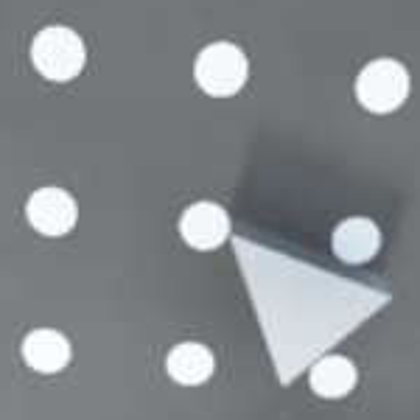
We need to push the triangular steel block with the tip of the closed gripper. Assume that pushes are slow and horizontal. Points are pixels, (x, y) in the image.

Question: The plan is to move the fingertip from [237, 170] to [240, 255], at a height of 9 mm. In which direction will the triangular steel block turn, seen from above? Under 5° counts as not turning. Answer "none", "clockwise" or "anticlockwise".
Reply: anticlockwise
